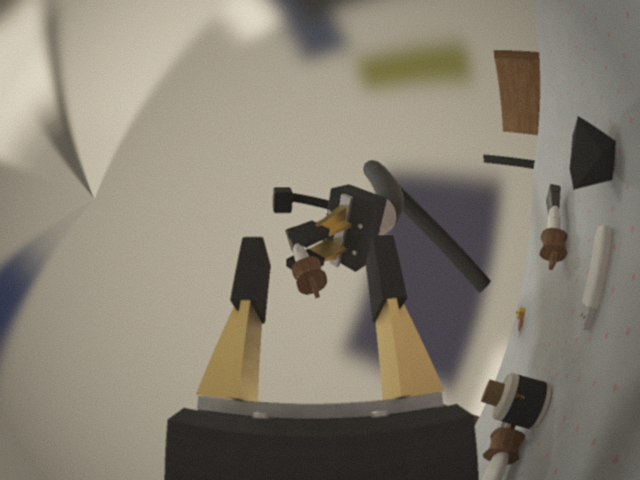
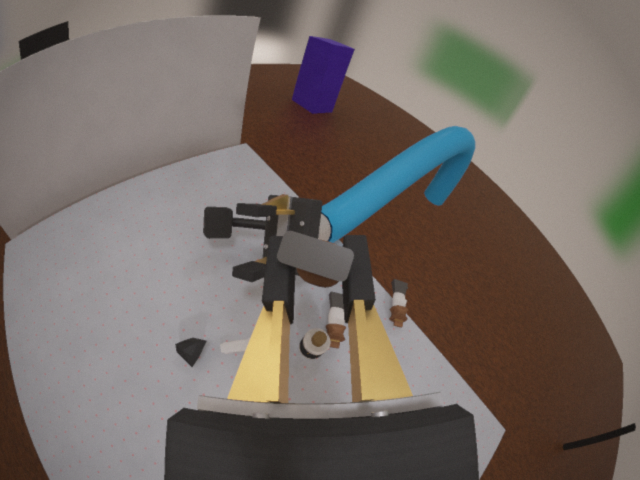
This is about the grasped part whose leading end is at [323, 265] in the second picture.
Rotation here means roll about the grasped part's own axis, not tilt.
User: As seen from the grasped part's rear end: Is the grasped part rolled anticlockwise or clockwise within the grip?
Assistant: Clockwise
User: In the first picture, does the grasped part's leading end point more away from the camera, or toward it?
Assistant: Toward
